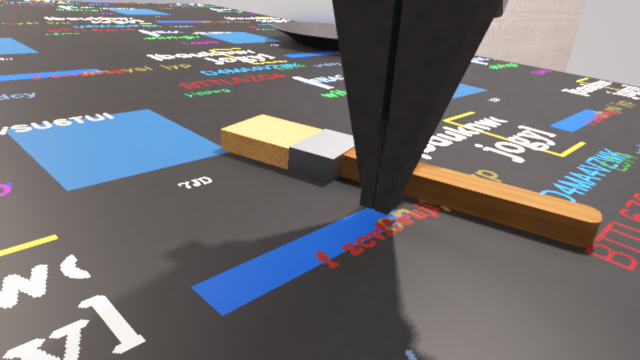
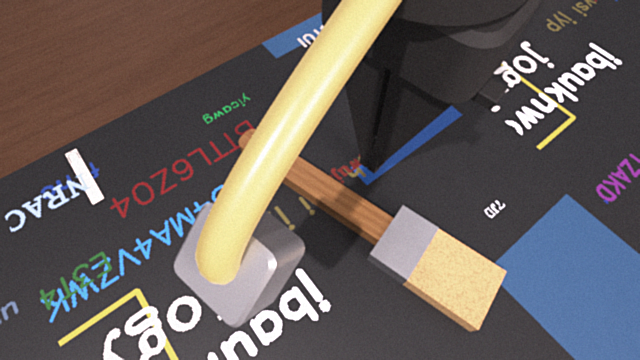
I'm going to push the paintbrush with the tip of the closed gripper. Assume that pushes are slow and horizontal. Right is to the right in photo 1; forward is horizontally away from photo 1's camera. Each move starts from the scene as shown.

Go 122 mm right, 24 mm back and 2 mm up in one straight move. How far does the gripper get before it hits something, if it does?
About 71 mm

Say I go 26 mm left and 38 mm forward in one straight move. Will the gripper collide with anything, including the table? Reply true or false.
true

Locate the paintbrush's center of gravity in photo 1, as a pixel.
(360, 163)
